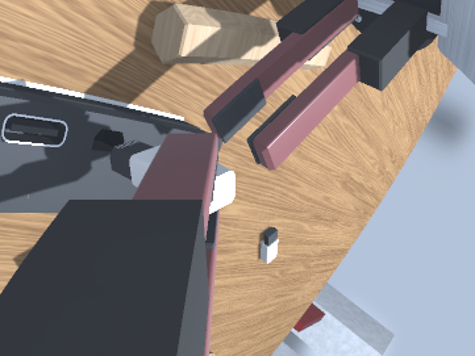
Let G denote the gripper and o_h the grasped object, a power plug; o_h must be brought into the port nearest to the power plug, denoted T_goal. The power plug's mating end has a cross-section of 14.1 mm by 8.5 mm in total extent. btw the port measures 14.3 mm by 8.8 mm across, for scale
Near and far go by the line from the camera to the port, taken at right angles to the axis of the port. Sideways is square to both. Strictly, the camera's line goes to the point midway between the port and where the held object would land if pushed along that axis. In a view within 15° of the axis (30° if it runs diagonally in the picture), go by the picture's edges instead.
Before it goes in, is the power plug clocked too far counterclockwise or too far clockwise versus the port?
counterclockwise

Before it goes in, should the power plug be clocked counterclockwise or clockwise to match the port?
clockwise

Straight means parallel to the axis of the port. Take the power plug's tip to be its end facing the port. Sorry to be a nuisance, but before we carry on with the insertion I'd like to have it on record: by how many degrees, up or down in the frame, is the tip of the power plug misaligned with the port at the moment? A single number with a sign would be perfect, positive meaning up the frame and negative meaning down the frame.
-4.8°

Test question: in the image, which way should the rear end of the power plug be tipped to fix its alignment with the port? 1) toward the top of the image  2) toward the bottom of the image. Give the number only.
2

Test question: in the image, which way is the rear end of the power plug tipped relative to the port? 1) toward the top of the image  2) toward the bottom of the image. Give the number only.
1

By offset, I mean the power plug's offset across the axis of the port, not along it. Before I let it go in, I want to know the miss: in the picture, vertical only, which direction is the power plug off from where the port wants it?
Down

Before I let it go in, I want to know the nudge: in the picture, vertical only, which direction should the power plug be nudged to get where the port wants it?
Up

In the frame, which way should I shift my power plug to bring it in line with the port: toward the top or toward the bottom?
top

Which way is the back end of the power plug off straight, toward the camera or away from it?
Toward the camera, by 3.5°.

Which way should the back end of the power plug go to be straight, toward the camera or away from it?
Away from the camera, by 3.5°.

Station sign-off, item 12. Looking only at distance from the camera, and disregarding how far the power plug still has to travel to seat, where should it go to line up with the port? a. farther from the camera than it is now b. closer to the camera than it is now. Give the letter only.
b

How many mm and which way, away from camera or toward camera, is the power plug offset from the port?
2.9 mm away from the camera.
